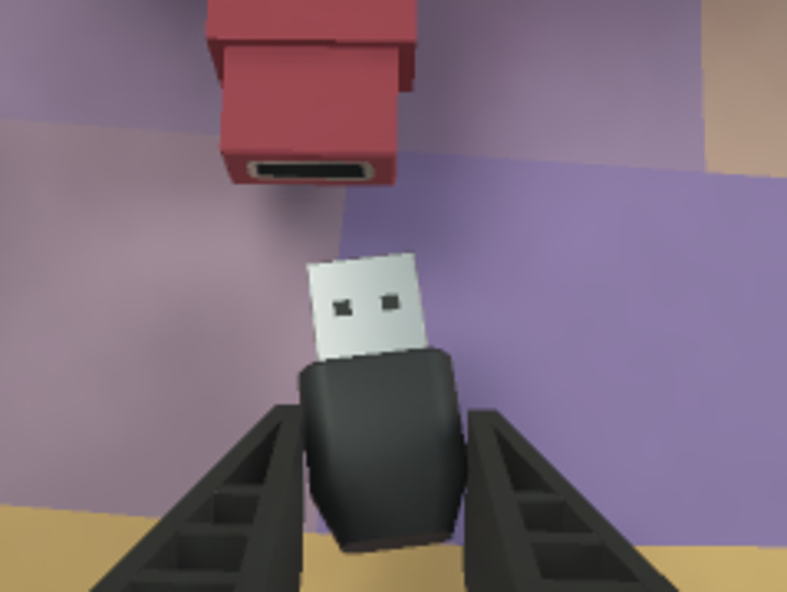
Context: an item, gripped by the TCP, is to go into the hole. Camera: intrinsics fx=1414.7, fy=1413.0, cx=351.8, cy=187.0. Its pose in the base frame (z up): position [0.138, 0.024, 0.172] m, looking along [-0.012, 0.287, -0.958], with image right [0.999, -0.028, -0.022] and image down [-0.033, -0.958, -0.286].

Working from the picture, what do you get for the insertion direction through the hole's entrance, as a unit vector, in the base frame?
[0.05, 1.00, 0.00]
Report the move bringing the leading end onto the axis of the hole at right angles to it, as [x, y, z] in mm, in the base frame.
[-6.1, 0.3, -3.1]
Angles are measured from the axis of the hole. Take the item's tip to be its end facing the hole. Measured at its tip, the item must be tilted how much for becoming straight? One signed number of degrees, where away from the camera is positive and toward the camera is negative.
-8°
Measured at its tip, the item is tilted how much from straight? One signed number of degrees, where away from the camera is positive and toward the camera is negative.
+8°
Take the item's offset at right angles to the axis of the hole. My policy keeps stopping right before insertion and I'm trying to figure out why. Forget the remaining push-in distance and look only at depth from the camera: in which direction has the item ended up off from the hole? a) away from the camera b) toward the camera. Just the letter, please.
b
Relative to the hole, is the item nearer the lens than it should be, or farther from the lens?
Nearer
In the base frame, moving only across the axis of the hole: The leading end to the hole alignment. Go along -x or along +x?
-x
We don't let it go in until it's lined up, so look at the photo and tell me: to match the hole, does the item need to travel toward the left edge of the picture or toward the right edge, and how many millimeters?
Toward the left edge, 6 mm
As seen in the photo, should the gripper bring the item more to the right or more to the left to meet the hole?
It should bring it more to the left.
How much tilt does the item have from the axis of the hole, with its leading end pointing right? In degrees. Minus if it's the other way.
-8
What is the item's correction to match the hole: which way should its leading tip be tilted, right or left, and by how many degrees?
Right, 8 degrees
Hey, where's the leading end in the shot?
(360, 264)
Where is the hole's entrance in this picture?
(310, 170)
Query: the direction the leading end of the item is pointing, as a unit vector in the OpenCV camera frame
[-0.12, -0.90, 0.41]
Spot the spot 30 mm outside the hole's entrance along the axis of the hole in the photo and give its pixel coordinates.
(301, 429)
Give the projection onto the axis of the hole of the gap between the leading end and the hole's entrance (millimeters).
12 mm
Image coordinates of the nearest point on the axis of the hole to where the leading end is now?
(307, 269)
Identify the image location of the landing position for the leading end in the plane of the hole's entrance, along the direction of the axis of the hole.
(362, 163)
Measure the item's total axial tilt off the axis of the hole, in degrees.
11 degrees
